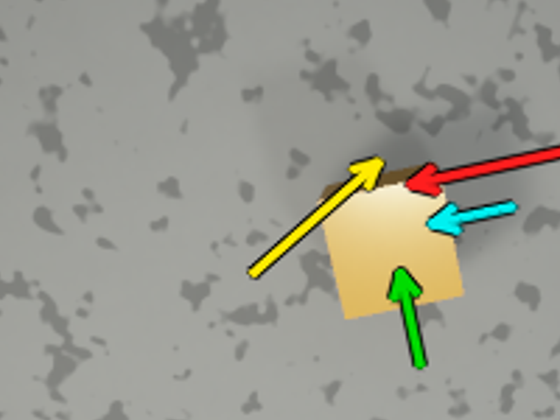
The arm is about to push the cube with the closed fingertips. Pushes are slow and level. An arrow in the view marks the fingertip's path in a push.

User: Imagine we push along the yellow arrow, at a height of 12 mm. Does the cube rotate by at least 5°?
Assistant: Yes
